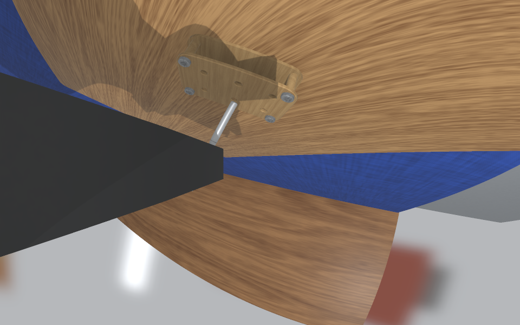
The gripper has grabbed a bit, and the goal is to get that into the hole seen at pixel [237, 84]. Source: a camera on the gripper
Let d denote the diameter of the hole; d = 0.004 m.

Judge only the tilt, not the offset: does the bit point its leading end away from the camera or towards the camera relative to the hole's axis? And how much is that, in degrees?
towards, 16°

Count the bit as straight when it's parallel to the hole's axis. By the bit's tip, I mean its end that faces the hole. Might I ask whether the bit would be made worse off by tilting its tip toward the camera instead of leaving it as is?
Yes

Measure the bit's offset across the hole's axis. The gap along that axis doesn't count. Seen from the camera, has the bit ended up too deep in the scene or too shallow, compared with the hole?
Too deep

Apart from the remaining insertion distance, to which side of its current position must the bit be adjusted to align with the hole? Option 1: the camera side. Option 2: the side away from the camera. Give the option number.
1

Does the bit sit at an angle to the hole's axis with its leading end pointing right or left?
right

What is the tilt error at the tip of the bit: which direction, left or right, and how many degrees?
Right, 8°

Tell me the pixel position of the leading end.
x=234, y=102

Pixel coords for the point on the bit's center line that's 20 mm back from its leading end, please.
x=216, y=136

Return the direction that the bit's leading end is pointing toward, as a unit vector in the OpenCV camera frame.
[0.47, -0.88, -0.03]

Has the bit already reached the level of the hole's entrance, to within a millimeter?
no

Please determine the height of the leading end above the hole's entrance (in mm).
6.9 mm

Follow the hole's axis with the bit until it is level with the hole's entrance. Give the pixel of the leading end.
x=238, y=91

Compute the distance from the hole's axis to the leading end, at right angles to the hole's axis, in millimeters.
7.4 mm
